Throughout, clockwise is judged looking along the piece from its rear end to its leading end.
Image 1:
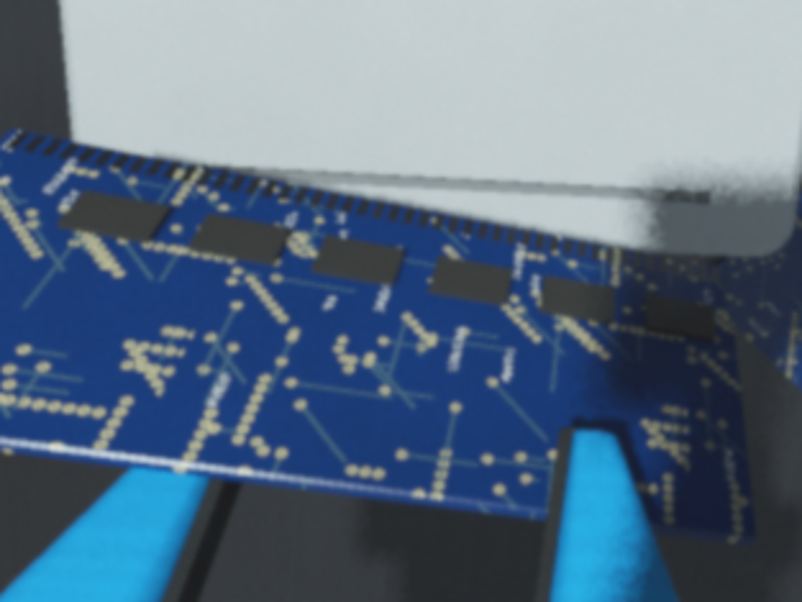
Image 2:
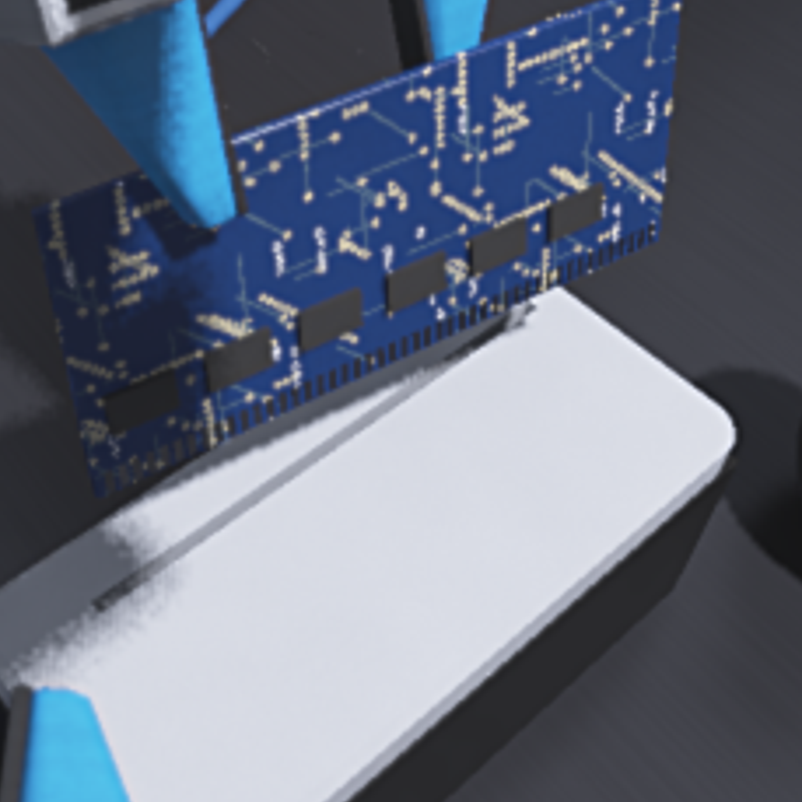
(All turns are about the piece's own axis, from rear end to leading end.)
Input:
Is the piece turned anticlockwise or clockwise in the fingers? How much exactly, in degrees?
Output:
Clockwise, 11°
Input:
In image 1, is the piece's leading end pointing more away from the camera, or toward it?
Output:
Away
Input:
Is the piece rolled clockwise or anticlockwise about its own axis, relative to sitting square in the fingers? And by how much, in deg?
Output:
Clockwise, 11°
